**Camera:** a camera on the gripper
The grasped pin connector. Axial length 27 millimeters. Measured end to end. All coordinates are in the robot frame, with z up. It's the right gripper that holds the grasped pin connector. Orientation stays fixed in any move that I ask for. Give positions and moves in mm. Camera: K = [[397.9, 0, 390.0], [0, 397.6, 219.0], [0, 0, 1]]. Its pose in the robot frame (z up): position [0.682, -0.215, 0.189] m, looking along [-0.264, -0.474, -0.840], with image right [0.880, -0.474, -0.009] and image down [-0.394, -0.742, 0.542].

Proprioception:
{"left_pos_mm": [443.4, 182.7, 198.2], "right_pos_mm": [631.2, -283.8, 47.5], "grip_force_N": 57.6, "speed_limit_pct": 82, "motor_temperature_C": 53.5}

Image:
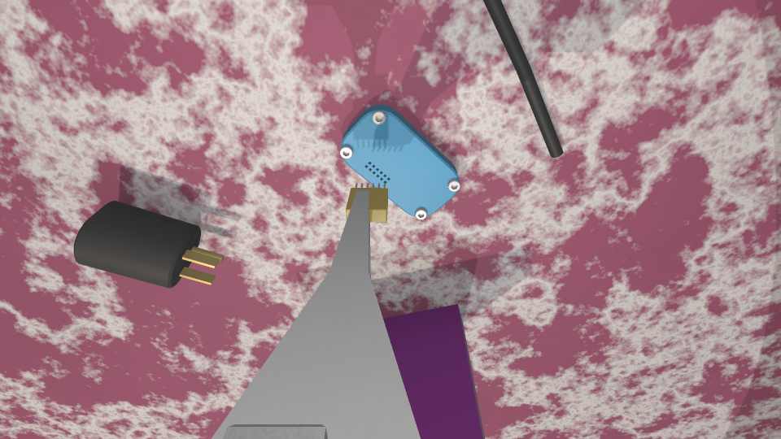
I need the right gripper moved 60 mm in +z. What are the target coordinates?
[631.2, -283.8, 107.5]
